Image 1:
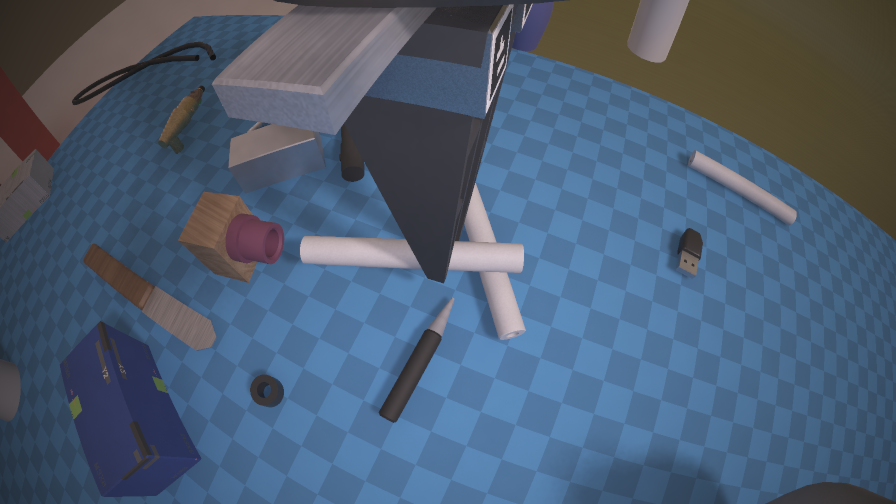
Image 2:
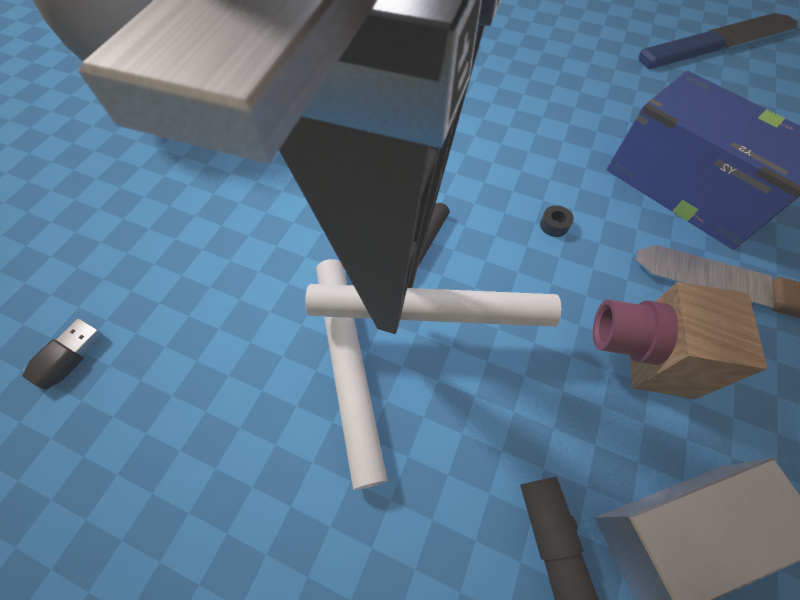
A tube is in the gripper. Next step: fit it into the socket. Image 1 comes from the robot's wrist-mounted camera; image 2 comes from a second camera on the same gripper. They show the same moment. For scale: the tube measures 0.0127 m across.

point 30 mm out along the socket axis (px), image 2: (525, 312)
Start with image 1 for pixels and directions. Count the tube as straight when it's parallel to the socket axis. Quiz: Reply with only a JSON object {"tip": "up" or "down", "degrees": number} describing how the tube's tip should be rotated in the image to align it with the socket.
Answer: {"tip": "up", "degrees": 7}
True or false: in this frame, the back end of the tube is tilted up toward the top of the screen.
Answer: True
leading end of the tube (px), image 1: (305, 249)
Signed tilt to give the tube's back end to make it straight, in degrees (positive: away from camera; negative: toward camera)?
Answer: -3°
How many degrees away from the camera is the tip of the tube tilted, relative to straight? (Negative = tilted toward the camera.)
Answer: -3°
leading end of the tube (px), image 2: (555, 310)
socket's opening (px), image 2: (603, 324)
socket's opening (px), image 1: (273, 243)
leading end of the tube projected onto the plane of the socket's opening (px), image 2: (606, 318)
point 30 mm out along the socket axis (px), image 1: (328, 253)
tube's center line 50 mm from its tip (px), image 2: (426, 305)
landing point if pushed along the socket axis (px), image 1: (270, 243)
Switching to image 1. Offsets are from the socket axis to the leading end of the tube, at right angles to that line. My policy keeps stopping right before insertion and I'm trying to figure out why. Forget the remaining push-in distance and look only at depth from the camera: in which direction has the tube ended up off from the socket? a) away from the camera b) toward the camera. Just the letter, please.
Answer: b
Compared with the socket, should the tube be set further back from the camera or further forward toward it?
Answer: Further back
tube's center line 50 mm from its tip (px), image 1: (414, 254)
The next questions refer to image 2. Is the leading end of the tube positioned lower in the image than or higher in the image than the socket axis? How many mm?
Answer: higher, 2.5 mm
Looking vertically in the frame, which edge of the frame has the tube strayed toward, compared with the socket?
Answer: The top edge
